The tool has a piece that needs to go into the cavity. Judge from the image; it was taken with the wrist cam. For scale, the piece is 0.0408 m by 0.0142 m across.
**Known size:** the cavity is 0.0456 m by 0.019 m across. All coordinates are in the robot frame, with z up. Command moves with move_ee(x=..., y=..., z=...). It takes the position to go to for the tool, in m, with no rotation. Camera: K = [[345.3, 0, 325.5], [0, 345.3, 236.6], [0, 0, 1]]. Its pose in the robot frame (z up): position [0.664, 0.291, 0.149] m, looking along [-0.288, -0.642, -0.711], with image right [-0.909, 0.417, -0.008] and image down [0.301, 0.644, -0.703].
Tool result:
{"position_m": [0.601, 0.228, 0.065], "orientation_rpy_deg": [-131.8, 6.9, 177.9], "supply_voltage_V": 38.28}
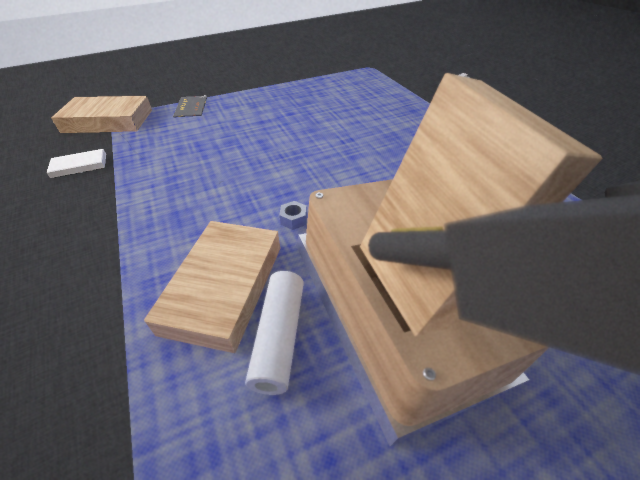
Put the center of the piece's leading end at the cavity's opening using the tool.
move_ee(x=0.596, y=0.219, z=0.055)
